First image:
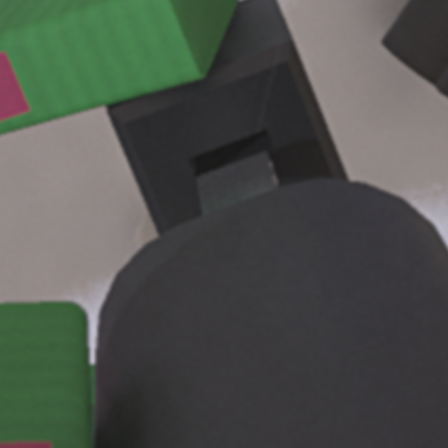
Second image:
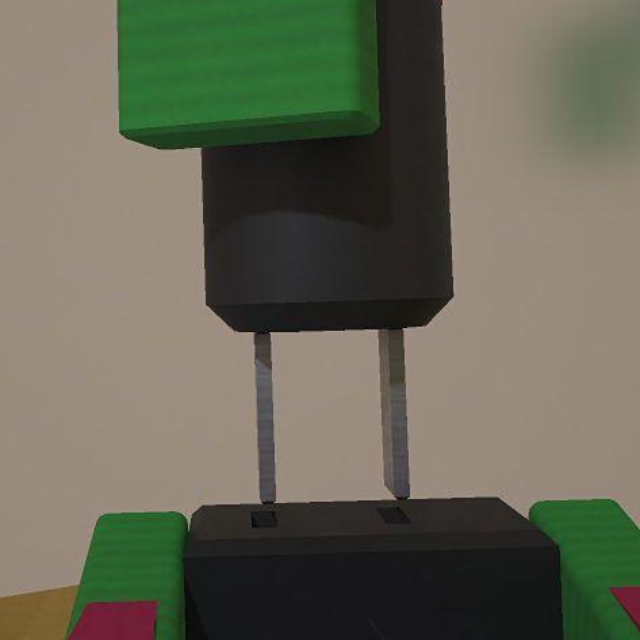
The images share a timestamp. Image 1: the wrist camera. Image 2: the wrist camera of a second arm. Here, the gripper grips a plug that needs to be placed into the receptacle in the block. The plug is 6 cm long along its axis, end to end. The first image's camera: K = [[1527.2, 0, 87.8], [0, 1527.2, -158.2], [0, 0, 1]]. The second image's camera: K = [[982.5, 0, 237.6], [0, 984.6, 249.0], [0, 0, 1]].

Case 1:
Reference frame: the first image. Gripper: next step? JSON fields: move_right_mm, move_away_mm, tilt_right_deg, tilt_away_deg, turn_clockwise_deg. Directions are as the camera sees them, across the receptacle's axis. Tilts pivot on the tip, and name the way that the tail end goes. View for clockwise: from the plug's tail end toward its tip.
{"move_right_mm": 0.1, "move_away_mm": -0.4, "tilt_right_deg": 0, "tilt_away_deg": 0, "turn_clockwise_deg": 0}
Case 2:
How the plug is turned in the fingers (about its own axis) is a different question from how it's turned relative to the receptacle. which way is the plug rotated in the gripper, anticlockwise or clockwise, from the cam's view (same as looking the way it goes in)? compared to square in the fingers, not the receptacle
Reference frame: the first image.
anticlockwise
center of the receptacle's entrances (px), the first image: (258, 221)
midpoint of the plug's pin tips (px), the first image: (261, 236)
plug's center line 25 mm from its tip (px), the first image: (297, 388)
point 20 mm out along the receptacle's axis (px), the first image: (285, 334)
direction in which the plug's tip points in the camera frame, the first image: [0.01, -0.17, 0.99]
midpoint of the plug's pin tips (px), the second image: (332, 496)
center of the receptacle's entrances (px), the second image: (328, 517)
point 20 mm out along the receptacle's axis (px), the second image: (322, 312)
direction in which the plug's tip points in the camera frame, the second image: [0.03, 1.00, -0.05]
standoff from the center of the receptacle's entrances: 2.0 mm
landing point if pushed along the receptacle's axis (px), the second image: (332, 517)
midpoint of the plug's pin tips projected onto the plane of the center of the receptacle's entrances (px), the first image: (258, 225)
